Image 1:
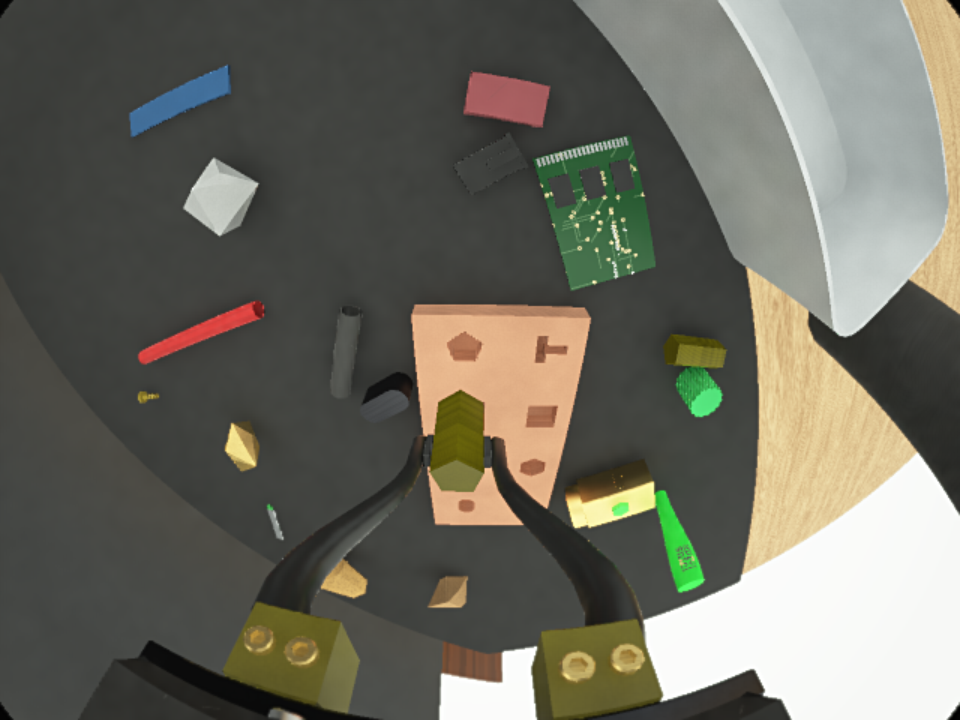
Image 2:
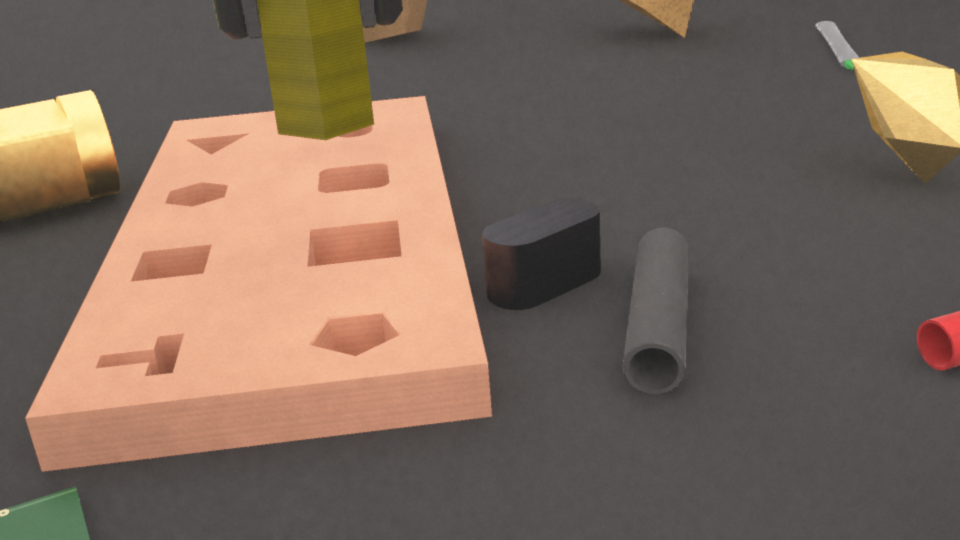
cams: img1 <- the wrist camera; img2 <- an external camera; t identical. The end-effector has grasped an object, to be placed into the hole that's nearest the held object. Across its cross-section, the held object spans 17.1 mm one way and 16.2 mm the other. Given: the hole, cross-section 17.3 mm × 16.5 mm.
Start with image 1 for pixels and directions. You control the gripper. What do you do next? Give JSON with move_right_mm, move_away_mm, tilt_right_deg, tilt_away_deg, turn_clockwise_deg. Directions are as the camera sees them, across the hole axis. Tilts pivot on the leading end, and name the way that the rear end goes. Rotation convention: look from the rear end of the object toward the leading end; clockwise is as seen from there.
{"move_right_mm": 0.0, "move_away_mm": -0.1, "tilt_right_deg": 0, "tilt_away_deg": 0, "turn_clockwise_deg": 0}
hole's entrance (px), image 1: (464, 348)
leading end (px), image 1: (460, 407)
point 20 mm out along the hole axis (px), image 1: (462, 373)
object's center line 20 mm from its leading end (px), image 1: (458, 446)
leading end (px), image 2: (326, 124)
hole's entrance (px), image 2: (355, 332)
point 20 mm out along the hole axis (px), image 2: (342, 239)
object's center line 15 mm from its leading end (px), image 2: (315, 41)
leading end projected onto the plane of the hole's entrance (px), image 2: (355, 331)
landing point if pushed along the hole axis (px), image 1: (464, 348)
